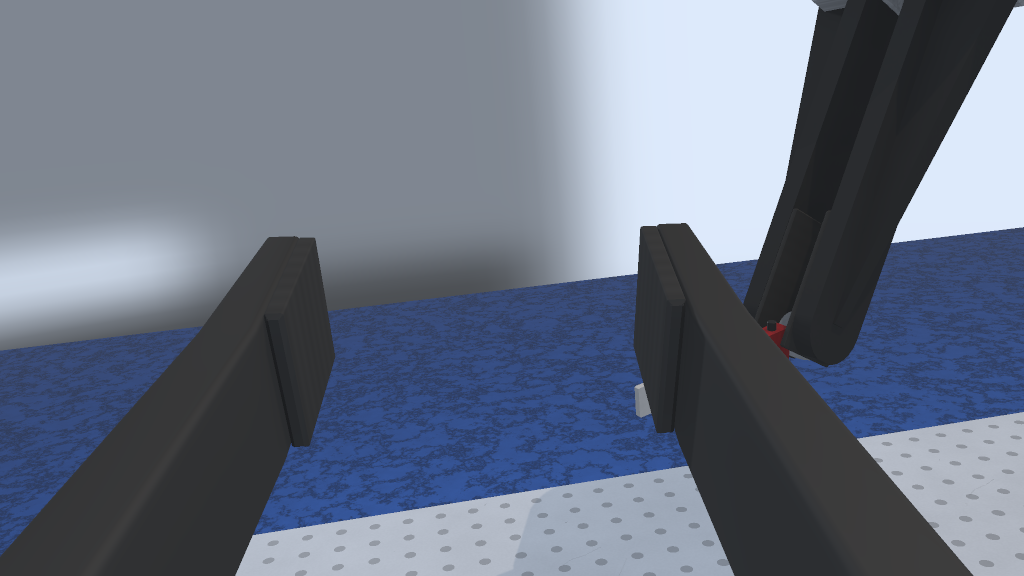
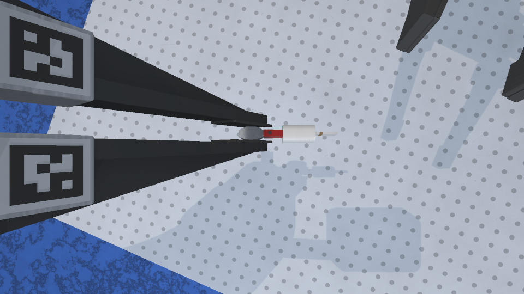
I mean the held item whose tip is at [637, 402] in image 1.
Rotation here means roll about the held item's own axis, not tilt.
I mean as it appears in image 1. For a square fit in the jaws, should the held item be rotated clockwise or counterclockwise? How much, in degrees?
Counterclockwise, 6°

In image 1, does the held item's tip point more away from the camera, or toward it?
Toward
